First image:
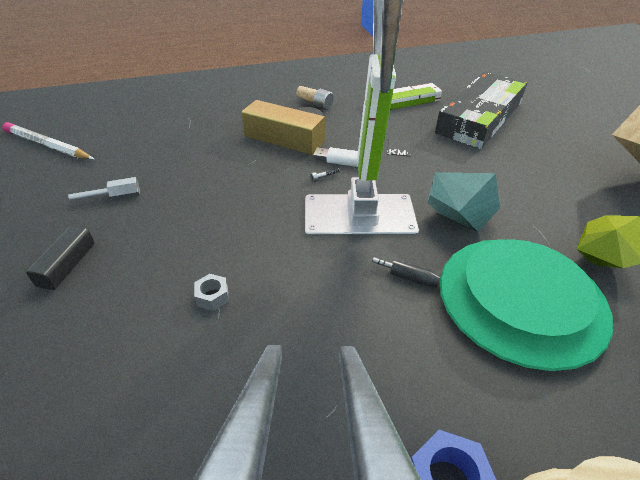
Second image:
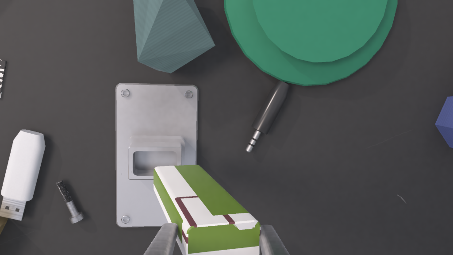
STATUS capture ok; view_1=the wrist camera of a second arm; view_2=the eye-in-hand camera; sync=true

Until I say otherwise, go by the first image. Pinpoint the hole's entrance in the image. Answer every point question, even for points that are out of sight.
(364, 188)
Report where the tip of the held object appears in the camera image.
(367, 169)
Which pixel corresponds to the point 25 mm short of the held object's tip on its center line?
(371, 139)
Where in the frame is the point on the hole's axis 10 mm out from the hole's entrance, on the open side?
(365, 176)
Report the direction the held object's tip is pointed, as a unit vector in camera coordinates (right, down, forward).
[-0.02, 0.60, 0.80]
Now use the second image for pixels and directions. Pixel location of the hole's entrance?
(155, 163)
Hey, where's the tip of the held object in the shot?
(177, 178)
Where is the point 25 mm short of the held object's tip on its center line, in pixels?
(188, 193)
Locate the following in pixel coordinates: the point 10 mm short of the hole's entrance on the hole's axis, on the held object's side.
(154, 168)
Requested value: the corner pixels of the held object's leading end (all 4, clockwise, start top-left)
(154, 167), (199, 165), (199, 188), (154, 191)
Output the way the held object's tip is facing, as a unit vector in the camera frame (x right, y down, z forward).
[-0.29, -0.13, 0.95]
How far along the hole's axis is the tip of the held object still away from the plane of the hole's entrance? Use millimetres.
24.2 mm
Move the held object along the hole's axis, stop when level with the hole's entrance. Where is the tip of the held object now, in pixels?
(176, 165)
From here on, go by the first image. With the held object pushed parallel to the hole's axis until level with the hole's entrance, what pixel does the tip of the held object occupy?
(364, 197)
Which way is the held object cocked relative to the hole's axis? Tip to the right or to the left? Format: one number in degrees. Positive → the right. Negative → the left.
-2
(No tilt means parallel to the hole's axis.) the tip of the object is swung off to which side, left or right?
left
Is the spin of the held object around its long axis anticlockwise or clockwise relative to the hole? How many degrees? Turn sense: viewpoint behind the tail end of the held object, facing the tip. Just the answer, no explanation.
1° anticlockwise
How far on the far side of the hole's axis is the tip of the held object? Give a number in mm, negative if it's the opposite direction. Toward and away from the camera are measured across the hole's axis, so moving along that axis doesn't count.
-11.2
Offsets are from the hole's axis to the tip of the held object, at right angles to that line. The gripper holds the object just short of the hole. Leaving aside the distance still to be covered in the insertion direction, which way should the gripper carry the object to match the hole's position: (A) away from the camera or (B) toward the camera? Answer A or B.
A
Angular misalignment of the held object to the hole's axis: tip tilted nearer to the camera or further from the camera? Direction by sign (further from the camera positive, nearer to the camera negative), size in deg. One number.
9
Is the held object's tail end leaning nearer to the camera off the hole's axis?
Yes
